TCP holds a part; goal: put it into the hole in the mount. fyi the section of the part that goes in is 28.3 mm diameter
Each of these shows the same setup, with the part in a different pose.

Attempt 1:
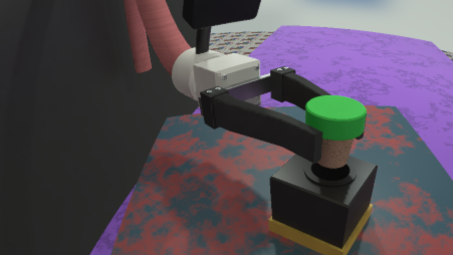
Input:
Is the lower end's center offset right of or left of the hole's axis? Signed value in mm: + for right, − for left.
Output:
0.0
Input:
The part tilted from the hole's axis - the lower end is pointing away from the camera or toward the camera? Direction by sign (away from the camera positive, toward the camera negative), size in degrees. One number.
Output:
0.0
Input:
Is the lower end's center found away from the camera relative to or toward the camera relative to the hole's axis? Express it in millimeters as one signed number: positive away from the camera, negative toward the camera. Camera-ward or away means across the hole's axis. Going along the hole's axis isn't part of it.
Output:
0.0
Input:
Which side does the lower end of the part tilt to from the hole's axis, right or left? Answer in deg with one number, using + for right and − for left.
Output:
0.0
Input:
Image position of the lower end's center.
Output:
(331, 159)

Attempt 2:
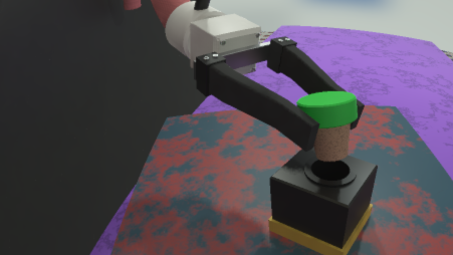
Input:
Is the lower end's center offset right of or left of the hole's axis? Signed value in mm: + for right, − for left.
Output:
0.1
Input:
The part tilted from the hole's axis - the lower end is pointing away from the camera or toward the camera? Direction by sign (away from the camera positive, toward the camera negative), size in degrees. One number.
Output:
-8.4
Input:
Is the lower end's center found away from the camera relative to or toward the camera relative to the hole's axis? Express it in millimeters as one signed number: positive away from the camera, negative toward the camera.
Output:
0.2
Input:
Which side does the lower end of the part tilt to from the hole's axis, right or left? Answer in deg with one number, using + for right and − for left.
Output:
10.1
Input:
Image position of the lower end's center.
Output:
(332, 154)

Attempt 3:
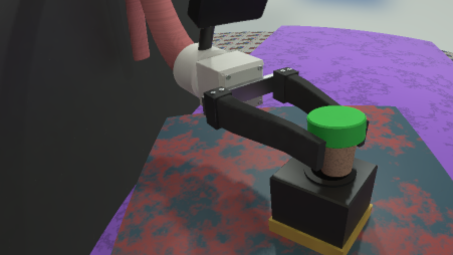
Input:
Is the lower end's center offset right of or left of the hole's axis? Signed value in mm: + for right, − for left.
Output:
4.2
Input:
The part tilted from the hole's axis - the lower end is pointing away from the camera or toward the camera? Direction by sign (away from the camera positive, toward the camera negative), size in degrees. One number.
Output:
-3.4
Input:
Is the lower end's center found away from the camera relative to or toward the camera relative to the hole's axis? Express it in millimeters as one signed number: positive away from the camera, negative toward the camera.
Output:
-0.5
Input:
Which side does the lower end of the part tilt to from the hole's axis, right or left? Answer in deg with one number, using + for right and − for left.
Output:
4.8
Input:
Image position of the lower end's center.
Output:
(336, 168)

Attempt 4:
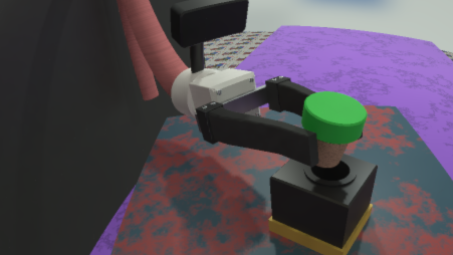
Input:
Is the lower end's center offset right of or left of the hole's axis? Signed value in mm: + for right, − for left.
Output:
-5.5
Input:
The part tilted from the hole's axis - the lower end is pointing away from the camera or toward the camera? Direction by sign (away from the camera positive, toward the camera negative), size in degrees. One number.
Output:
6.2
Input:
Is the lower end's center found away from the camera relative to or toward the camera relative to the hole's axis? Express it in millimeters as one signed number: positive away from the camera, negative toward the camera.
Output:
-4.9
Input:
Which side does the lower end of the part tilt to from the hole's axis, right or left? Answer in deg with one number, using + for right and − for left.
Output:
-7.3
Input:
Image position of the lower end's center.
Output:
(324, 156)

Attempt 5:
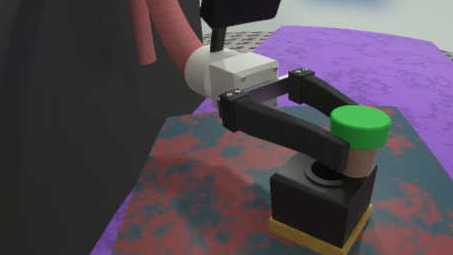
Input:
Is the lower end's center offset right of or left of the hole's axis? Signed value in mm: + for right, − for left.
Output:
17.4
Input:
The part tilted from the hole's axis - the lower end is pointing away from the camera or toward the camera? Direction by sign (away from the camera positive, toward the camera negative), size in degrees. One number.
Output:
-2.9
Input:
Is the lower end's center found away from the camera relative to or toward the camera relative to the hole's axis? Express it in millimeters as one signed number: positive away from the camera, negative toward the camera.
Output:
-2.9
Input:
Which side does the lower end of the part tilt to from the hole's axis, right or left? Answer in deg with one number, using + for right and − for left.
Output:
1.0
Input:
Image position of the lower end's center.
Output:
(354, 169)

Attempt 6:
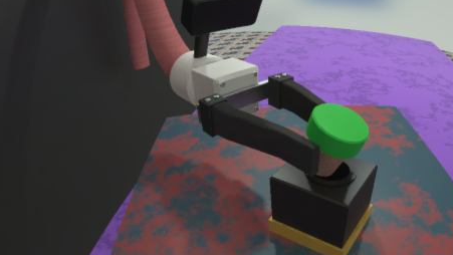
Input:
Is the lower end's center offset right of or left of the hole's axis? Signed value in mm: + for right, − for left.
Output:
-8.0
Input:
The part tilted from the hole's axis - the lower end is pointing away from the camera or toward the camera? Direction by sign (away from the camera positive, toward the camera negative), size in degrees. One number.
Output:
8.4
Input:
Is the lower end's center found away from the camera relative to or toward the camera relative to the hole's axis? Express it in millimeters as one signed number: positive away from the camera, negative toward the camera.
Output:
-1.3
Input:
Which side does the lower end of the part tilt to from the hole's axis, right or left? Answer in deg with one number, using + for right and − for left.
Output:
-17.0
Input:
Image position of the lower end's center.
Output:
(320, 164)

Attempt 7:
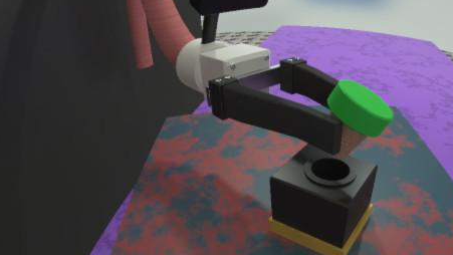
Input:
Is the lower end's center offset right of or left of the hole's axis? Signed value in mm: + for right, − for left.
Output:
-0.3
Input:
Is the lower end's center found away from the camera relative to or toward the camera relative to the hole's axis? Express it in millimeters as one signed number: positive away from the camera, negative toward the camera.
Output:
-10.3
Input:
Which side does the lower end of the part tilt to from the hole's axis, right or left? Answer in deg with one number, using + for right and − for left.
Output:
-26.1
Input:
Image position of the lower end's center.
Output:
(332, 147)

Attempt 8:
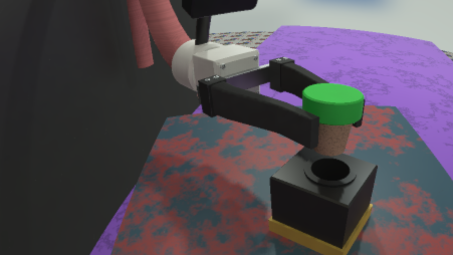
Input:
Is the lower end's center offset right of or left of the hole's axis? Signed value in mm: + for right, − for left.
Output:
-2.5
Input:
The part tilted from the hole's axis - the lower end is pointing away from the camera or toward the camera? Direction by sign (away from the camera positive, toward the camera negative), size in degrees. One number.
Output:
-2.1
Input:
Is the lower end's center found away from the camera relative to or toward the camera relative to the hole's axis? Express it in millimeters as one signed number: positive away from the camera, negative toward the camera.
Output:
1.6
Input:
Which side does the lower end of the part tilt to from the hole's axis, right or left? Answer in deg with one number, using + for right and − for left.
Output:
0.2
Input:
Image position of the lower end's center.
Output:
(329, 147)
